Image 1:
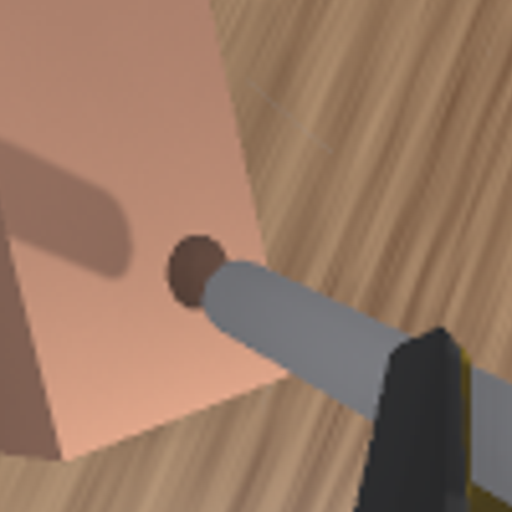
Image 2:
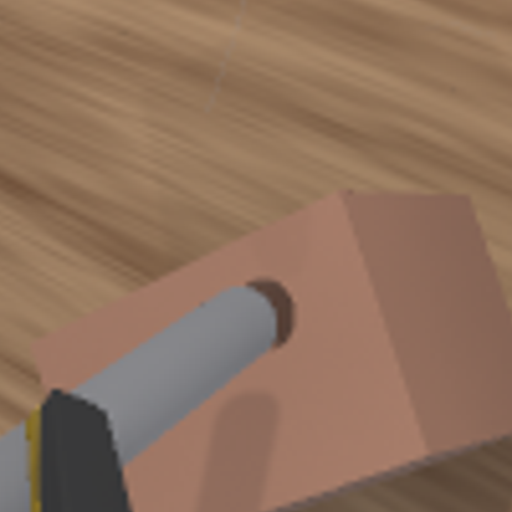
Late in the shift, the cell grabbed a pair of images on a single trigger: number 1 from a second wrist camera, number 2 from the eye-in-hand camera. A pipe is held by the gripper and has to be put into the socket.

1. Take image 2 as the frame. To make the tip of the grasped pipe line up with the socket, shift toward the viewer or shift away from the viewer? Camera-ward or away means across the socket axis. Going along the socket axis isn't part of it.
Away

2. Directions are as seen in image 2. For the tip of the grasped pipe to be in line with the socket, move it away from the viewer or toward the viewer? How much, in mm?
Away, 3.1 mm

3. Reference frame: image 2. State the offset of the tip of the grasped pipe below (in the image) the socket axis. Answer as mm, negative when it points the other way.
+0.7

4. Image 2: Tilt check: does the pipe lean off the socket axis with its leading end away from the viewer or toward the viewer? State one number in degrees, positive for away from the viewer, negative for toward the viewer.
+13

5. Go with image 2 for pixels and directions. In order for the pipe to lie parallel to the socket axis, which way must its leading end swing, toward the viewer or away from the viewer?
Toward

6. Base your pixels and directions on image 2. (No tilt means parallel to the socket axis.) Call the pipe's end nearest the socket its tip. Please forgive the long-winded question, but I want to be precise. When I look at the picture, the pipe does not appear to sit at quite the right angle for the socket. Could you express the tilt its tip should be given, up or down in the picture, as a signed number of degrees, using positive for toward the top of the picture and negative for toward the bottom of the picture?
-13°

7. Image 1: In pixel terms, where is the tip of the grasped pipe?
[239, 297]

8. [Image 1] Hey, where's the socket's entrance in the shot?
[199, 272]

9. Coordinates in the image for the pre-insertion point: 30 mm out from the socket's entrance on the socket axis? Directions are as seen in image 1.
[355, 267]

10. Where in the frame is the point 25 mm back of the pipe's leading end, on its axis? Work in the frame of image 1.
[329, 345]

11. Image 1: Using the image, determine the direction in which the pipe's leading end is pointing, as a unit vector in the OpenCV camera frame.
[-0.51, -0.19, 0.84]

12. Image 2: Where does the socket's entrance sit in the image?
[264, 315]

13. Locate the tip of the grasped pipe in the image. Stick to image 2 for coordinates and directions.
[242, 322]

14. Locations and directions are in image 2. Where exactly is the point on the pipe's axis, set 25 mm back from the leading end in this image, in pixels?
[159, 383]

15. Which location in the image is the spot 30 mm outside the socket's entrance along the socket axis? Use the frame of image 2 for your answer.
[113, 329]

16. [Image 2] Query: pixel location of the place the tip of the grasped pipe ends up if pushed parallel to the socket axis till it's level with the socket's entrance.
[284, 318]

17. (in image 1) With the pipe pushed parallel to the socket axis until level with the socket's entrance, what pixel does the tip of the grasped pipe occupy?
[194, 297]

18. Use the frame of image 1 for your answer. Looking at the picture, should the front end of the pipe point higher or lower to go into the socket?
lower

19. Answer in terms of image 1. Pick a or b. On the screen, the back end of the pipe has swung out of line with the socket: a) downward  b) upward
a
